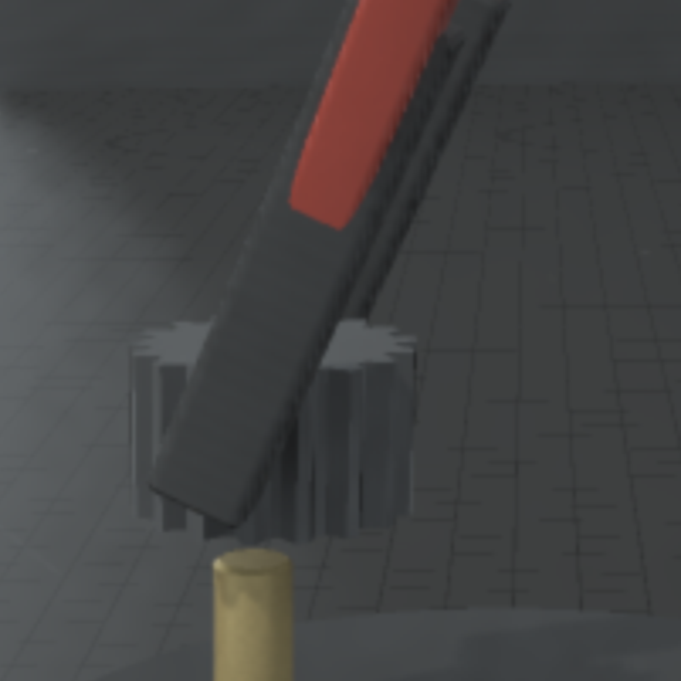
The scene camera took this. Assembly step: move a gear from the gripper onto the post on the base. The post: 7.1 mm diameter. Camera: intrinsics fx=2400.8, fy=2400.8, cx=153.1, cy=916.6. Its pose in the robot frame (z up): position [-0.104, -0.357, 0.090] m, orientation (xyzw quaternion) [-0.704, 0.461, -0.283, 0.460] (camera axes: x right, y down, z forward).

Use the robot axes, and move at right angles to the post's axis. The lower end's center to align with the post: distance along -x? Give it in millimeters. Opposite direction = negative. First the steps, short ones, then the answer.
Move right ≈ -1.6 mm, along [0.38, -0.93, 0.00]
Move to the far side ≈ -1.2 mm, along [0.93, 0.38, 0.00]
x: -1.6 × 0.38 + -1.2 × 0.93 = -1.7 mm
So: 1.7
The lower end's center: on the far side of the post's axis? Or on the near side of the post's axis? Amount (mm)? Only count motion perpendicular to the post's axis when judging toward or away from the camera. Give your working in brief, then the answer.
Lower end at [271, 505], post at [253, 558]
Gap along the axis ≈ 4.5 mm
Pushed straight on, it lands at [271, 554]
Its miss has a component of 3.8 px to the far side
Scale that way ≈ 3.16 px/mm
Offset = 3.8 / 3.16 = 1.2 mm
So: Far side, 1.2 mm
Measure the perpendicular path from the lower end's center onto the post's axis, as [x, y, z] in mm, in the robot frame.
[-1.7, 1.0, 0.0]
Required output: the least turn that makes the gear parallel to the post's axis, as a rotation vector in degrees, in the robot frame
[-1, 0, 0]
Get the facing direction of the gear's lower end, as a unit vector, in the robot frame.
[0.01, 0.01, -1.00]
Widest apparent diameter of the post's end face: 68 px
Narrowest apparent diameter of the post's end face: 19 px
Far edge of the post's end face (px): [253, 549]
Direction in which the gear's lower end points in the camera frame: [0.01, 0.90, 0.43]
